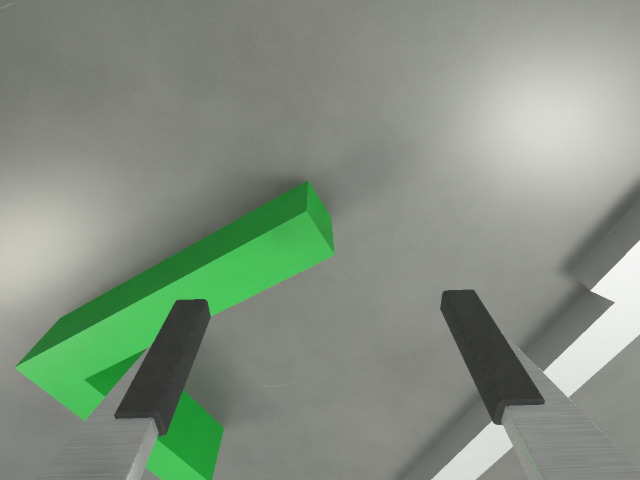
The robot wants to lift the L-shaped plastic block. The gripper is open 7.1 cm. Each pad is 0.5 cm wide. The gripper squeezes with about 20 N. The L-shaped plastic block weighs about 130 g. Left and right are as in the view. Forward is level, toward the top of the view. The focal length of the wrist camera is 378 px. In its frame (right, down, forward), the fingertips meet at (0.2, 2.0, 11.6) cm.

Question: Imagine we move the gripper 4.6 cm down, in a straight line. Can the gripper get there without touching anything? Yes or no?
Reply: No
